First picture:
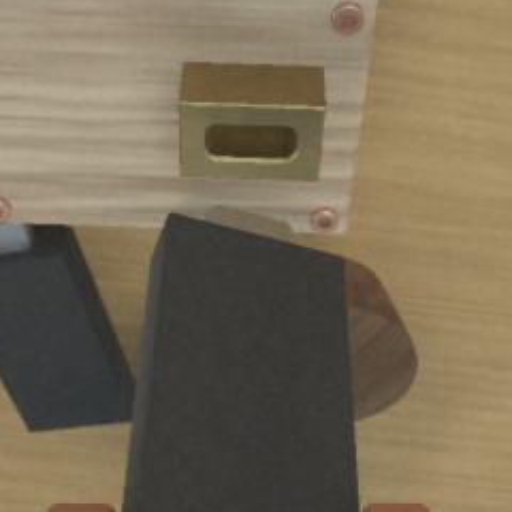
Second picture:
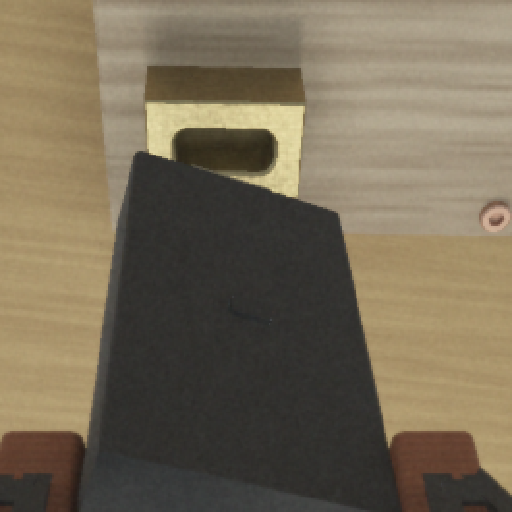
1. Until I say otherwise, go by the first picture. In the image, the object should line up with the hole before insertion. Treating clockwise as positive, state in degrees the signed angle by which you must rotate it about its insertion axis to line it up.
-17°
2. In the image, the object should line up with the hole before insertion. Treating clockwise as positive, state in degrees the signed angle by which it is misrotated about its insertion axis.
+17°
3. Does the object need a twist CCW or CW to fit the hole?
It needs a 17° twist CCW.
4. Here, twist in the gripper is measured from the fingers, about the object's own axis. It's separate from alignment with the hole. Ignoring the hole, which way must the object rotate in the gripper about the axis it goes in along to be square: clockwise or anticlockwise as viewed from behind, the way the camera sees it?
anticlockwise
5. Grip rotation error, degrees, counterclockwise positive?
-18°
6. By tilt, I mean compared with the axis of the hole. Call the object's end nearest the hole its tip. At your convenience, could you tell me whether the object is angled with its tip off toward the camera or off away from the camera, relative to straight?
Toward
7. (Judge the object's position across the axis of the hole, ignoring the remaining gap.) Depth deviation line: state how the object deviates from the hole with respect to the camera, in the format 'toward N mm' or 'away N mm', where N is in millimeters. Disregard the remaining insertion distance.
away 3.3 mm
